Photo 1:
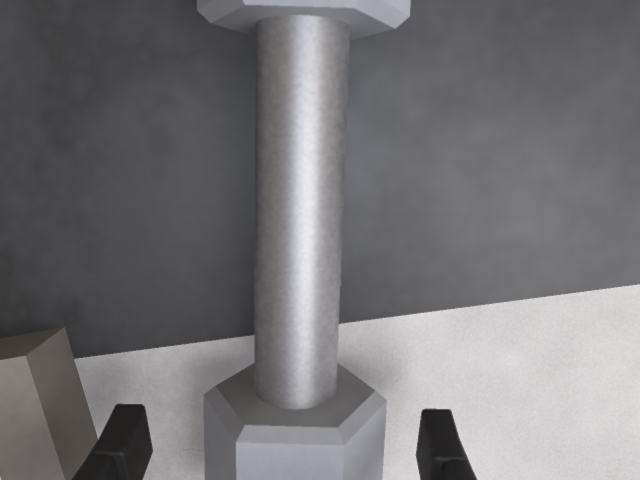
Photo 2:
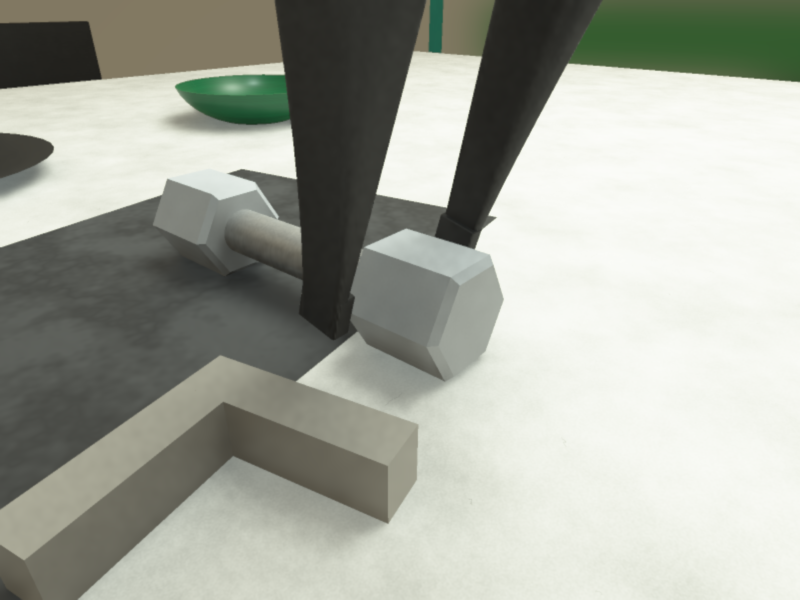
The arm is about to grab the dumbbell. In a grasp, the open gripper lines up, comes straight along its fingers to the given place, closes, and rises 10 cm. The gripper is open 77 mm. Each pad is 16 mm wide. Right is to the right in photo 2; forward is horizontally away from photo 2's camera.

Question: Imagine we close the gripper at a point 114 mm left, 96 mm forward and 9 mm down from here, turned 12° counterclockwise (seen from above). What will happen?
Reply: It swings in the fingers, since they grip too far from its center of mass.
